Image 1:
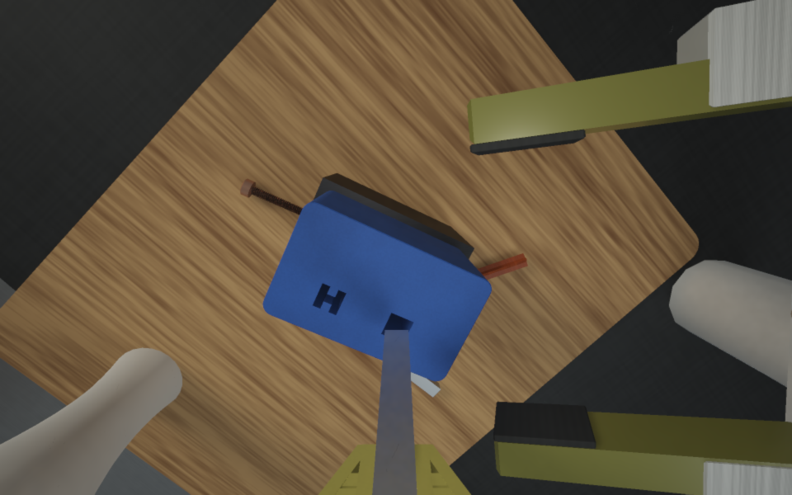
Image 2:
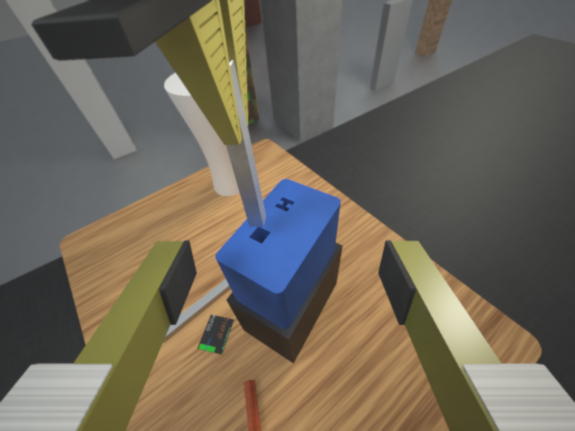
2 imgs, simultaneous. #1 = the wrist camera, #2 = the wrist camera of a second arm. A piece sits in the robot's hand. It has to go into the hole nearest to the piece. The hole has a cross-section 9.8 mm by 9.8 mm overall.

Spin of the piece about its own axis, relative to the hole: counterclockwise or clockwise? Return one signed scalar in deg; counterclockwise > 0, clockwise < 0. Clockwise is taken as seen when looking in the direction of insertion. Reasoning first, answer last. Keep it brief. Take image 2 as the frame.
Across its tip, its midline runs from (251, 221) to (264, 222)
Matched to the hole, that would run from (252, 219) to (263, 224)
So it's rolled about 25° counterclockwise
=> 25

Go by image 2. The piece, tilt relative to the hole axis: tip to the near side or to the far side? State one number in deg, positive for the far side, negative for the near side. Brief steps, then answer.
If it were straight, the piece would be seen about 40° from end-on
It's seen about 43° from end-on
Its rear end leans 43 - 40 = 3° to the far side, so its tip points to the near side
=> -3

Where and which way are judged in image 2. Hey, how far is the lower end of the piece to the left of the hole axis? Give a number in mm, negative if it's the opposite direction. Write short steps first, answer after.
Tip at (258, 221), hole at (260, 234)
Gap along the axis ≈ 11.9 mm
Pushed straight in, it lands at (260, 233)
Its miss has a component of 1.0 px right
Scale that way ≈ 1.61 px/mm
Offset = 1.0 / 1.61 = 0.6 mm
=> -0.6
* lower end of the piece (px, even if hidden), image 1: (396, 340)
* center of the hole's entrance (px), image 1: (397, 328)
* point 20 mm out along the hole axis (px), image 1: (400, 351)
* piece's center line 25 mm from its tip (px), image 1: (396, 377)
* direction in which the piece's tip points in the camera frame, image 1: [-0.01, -0.25, 0.97]
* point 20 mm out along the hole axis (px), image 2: (255, 214)
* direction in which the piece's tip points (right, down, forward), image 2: [0.08, 0.68, 0.73]
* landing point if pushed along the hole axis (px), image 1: (395, 327)
